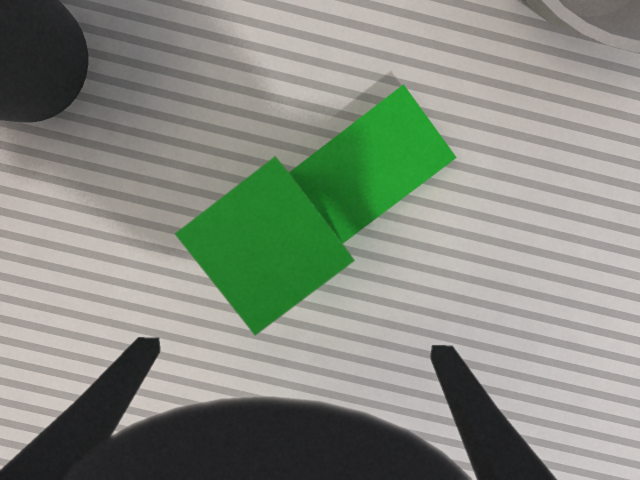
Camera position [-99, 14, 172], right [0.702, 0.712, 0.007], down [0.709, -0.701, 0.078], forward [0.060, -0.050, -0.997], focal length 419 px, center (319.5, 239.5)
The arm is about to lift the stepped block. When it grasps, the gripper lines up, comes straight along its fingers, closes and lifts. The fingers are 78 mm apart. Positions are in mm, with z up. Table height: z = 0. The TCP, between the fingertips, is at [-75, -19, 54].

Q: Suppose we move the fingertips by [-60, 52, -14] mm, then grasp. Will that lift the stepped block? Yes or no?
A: No

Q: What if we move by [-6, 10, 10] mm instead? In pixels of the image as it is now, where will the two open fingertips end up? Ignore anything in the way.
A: [153, 314] and [451, 322]

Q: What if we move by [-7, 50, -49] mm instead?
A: [281, 203] and [477, 209]

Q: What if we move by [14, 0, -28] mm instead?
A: [217, 345] and [436, 350]

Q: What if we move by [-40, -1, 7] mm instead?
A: [35, 250] and [331, 258]

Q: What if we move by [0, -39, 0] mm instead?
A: [68, 434] and [335, 441]
